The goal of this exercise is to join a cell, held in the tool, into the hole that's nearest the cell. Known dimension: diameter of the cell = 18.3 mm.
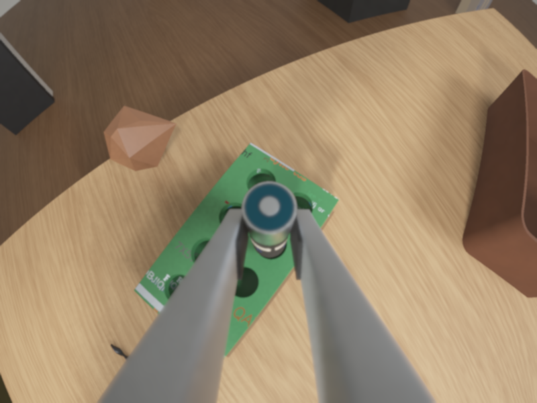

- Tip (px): (269, 241)
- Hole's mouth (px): (271, 243)
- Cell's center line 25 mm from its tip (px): (269, 232)
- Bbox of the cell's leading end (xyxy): [252, 225, 285, 257]
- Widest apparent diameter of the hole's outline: 32 px
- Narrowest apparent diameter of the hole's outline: 31 px
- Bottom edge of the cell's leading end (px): (269, 257)
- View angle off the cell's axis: 10 degrees
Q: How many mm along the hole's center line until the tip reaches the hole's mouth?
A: Unclear when looking along the axis: probably 1 to 19 mm. A look from the side would help.
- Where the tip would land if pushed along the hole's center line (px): (269, 244)
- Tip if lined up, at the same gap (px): (270, 240)
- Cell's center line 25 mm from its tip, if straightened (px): (267, 232)
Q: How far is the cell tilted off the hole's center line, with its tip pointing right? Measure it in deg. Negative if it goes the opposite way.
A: -1
